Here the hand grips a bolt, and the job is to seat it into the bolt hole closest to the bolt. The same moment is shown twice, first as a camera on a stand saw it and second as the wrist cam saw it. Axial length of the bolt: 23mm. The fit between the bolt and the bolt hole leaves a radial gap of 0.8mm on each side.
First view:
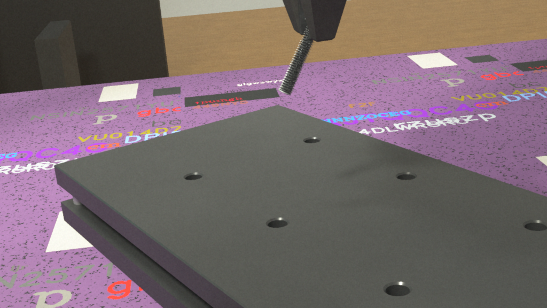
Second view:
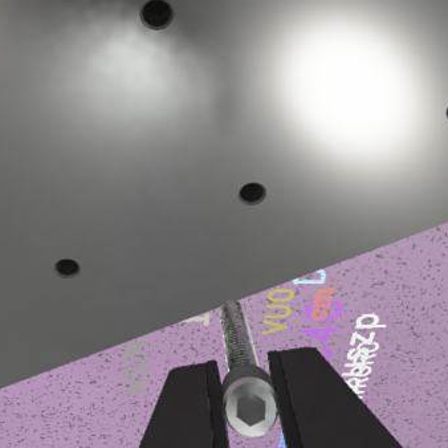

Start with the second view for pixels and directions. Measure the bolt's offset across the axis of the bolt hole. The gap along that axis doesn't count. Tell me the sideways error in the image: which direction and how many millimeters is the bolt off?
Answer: Left, 8.4 mm
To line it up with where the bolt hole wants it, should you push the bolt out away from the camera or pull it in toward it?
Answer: Push out
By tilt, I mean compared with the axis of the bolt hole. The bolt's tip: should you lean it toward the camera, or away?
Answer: toward
